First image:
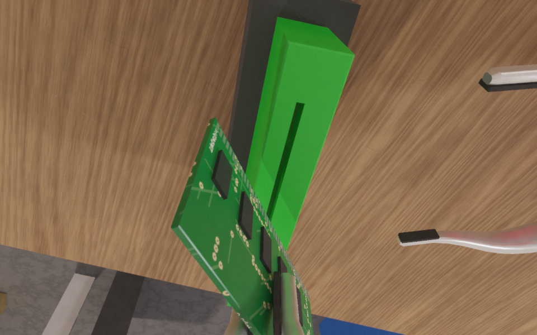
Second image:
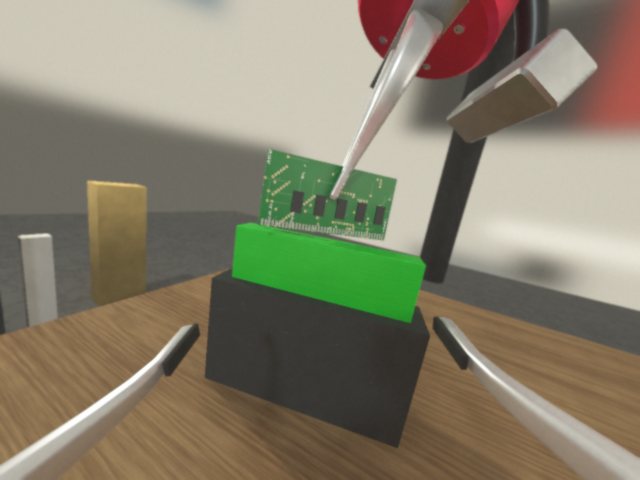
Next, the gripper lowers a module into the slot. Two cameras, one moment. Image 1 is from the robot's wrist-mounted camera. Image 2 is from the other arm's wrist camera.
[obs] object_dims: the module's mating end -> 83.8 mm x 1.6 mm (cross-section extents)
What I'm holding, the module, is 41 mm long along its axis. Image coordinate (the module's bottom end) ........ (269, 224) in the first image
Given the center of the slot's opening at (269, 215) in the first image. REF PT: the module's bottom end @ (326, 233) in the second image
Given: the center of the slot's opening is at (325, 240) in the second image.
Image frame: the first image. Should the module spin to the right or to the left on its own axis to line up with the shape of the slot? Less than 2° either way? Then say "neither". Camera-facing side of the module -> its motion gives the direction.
right
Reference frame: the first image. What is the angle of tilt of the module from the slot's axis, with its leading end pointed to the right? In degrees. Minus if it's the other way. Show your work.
Leading end at (269, 224)
30 mm back along its center line: (269, 306)
If it were straight, that would be at (275, 307)
The difference has a component of 6.5 px to the left
At about 3.88 px/mm, that's 6.5 / 3.88 = 1.7 mm
Its back end leans asin(1.7 / 30) = 3° that way, so its leading end points to the right
So: 3
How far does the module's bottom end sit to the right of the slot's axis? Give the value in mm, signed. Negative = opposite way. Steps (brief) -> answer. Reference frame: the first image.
Leading end at (269, 224), slot at (269, 215)
Gap along the axis ≈ 4.3 mm
Pushed straight in, it lands at (268, 215)
Its miss has a component of 0.4 px to the left
Scale that way ≈ 2.89 px/mm
Offset = 0.4 / 2.89 = 0.1 mm
So: -0.1
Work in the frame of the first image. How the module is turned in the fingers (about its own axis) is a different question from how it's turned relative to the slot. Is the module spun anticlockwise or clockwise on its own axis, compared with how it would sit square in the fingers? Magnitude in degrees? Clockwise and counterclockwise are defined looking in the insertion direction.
anticlockwise, 18°
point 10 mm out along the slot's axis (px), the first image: (270, 237)
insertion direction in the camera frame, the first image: [-0.05, -0.56, 0.82]
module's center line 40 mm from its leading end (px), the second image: (338, 167)
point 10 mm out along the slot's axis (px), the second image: (328, 224)
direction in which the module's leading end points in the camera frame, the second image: [-0.17, 0.97, 0.15]
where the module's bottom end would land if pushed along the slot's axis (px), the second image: (325, 240)
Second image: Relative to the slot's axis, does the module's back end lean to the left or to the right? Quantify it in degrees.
0°
